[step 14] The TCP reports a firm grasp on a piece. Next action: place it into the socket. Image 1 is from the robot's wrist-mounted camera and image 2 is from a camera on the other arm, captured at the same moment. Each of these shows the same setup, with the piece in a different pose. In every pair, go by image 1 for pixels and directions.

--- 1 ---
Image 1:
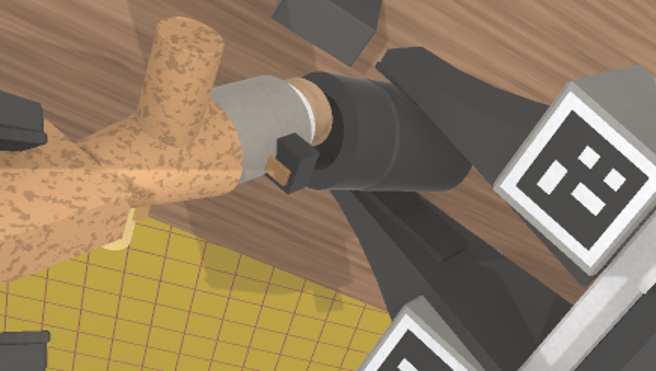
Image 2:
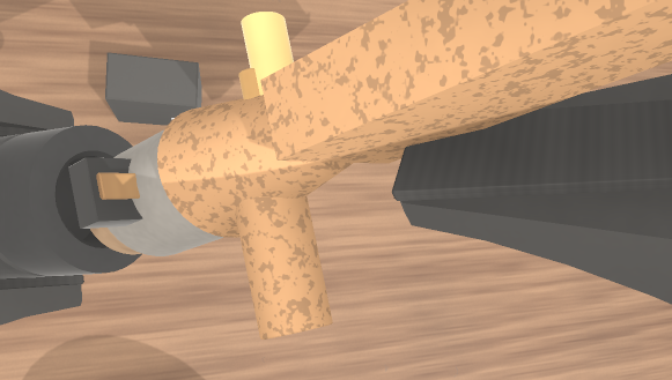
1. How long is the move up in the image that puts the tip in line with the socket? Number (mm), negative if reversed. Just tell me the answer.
-2.4

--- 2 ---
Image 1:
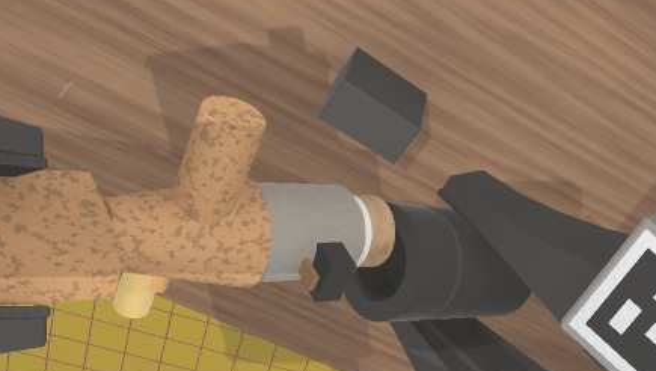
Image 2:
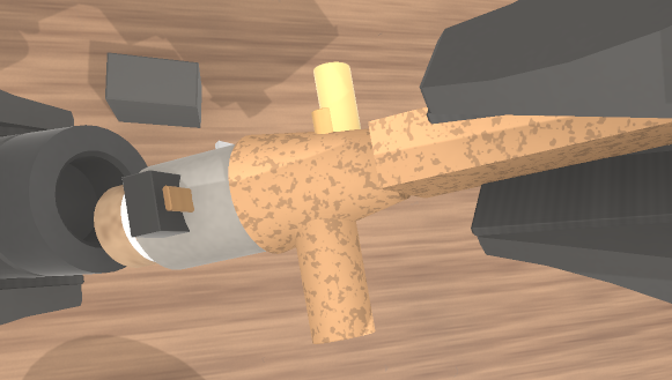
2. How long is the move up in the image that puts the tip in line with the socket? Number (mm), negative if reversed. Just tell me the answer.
-3.8

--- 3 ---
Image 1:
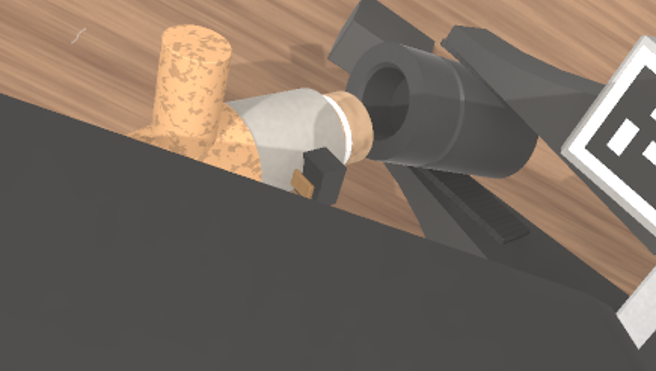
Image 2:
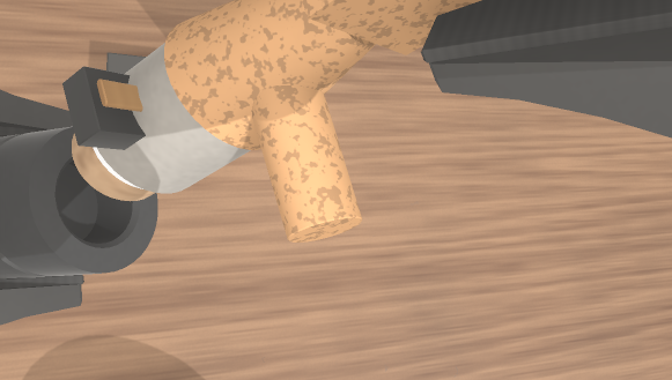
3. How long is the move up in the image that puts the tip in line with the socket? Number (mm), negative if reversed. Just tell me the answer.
3.9

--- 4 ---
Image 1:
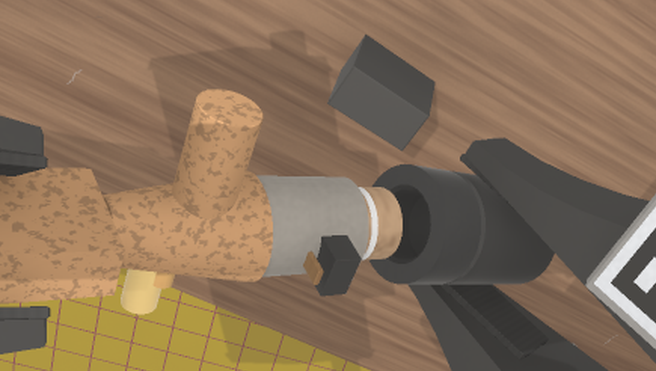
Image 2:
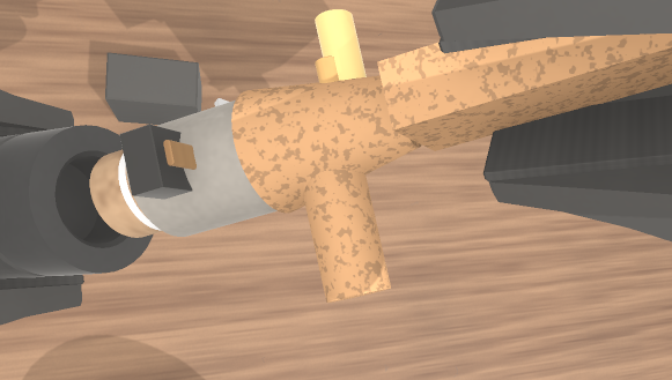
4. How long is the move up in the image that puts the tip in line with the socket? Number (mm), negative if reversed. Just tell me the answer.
0.0
